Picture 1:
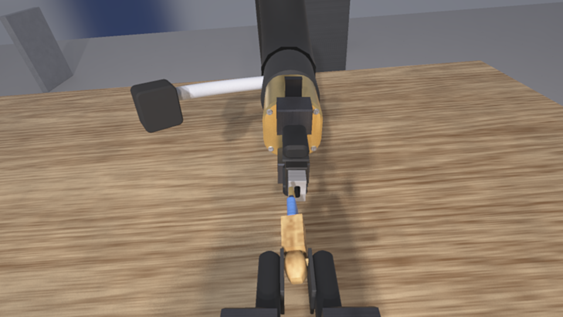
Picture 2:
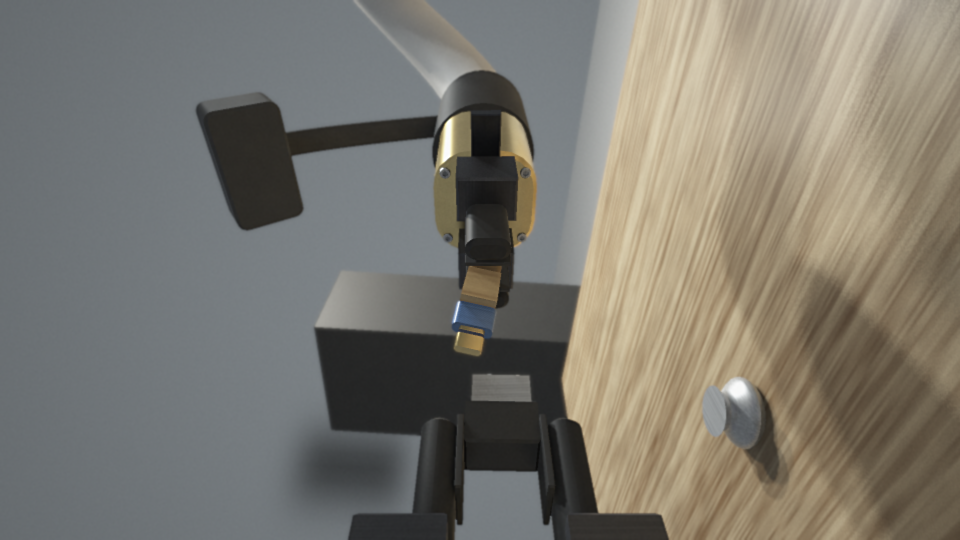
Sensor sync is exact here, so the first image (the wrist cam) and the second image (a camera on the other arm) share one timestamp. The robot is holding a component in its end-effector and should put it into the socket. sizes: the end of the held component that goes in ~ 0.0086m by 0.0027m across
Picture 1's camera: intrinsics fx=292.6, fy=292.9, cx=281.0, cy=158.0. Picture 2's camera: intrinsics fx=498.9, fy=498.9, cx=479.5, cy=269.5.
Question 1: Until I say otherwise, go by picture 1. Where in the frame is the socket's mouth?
(297, 191)
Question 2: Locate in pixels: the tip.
(291, 191)
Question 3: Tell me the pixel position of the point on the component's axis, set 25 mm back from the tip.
(293, 229)
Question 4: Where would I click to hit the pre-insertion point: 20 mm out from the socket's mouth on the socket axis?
(298, 216)
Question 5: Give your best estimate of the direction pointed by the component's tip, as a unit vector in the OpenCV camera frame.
[-0.01, -0.67, 0.74]
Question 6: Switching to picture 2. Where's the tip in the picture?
(467, 350)
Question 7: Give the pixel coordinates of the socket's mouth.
(500, 386)
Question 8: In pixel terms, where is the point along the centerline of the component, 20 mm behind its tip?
(476, 310)
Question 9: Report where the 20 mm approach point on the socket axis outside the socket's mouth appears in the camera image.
(499, 340)
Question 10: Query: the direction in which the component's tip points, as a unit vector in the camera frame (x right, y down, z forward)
[-0.13, 0.56, -0.82]
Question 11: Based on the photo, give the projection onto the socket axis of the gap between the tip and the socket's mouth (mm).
10.8 mm
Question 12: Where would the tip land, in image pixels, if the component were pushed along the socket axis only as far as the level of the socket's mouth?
(465, 376)
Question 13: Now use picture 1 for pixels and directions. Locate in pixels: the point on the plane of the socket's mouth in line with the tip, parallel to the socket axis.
(291, 178)
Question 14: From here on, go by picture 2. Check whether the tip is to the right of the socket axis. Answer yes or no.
No
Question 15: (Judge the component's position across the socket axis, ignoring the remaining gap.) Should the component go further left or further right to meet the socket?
right
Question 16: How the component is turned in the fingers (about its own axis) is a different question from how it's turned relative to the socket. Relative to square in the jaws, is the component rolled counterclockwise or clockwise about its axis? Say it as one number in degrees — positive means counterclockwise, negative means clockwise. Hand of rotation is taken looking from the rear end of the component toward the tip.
+10
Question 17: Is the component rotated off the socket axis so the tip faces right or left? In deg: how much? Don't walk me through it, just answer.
Left, 6 degrees
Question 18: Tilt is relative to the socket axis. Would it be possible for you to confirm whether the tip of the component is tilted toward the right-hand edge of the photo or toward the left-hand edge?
It is tilted toward the left-hand edge.
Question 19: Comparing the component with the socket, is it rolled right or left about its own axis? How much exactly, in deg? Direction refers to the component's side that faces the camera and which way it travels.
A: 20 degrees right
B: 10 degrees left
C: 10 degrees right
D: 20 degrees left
C
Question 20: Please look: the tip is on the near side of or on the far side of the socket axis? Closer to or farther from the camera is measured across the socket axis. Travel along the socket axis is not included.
Near side
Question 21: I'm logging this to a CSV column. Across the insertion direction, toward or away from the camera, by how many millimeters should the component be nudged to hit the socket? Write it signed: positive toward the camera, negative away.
-3.6
